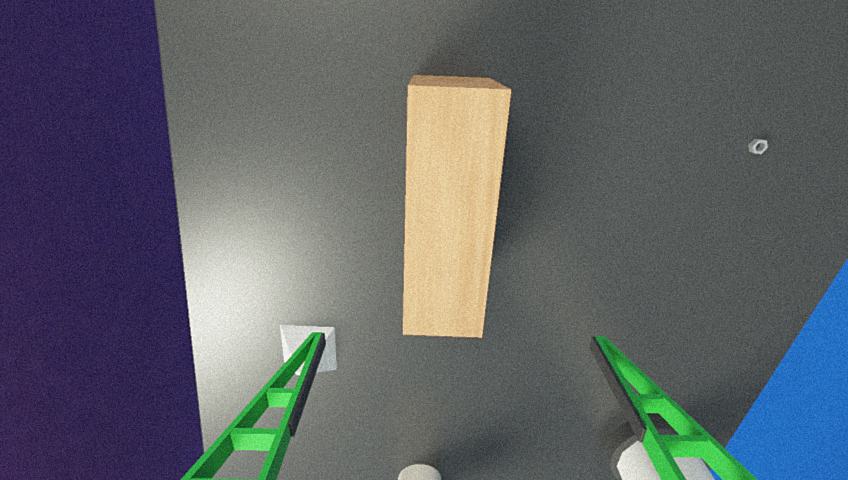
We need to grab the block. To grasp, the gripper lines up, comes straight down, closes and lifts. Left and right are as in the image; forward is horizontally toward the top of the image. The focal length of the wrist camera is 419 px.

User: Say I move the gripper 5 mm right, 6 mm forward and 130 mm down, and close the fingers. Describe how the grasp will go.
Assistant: It's held firmly, and lifts cleanly.

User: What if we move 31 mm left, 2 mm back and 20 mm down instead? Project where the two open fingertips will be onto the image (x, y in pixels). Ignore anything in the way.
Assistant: [251, 305] and [481, 308]
